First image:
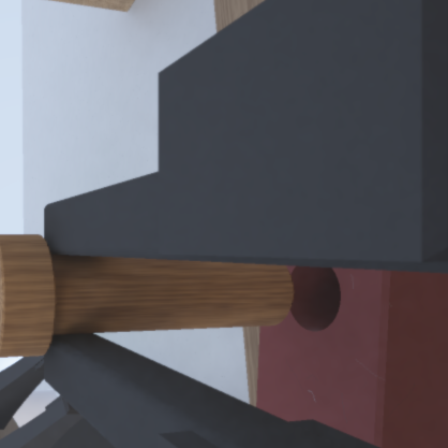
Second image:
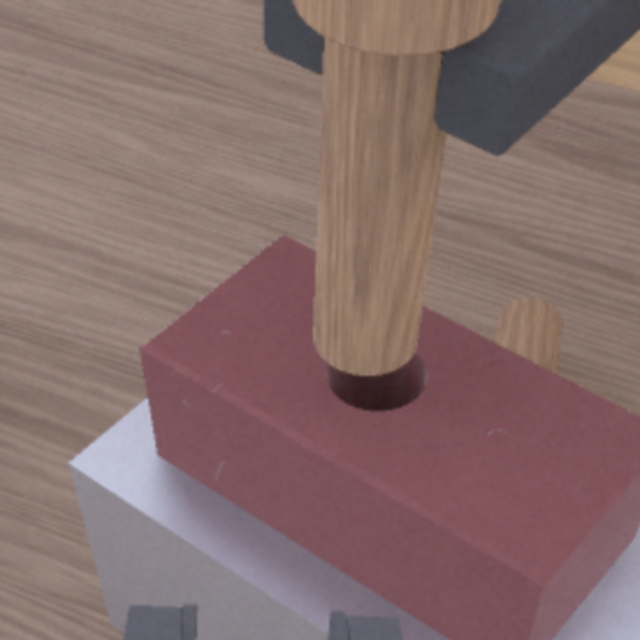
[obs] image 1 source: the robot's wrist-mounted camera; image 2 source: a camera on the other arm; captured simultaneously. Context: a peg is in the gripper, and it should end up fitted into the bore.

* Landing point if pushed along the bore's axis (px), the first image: (303, 289)
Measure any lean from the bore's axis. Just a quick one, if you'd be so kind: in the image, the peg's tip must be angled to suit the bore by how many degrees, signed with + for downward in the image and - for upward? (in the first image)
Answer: +2°
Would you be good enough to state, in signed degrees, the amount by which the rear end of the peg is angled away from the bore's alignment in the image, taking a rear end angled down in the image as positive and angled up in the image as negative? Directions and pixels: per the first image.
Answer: +2°
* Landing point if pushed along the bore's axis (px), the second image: (363, 382)
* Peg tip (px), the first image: (273, 289)
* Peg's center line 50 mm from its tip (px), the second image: (383, 129)
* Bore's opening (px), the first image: (312, 294)
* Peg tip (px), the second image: (364, 345)
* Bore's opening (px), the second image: (376, 374)
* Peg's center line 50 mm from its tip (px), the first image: (119, 292)
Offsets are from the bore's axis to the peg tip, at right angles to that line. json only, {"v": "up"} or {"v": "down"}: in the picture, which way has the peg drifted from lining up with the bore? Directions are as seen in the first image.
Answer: {"v": "up"}
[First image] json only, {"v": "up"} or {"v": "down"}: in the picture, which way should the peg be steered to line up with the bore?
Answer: {"v": "down"}
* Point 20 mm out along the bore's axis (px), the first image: (254, 293)
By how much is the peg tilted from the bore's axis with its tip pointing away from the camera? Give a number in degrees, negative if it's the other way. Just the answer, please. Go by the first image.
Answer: 0
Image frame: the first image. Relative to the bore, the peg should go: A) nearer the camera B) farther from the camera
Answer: A
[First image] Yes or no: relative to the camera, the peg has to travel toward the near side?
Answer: Yes
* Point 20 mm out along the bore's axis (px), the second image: (381, 302)
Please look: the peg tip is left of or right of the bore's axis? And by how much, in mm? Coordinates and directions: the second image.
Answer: Left, 3 mm
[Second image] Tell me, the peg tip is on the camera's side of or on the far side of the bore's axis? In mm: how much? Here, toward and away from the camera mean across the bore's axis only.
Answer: Camera's side, 2 mm
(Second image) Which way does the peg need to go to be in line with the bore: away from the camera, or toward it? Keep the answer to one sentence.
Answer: It needs to go away from the camera.
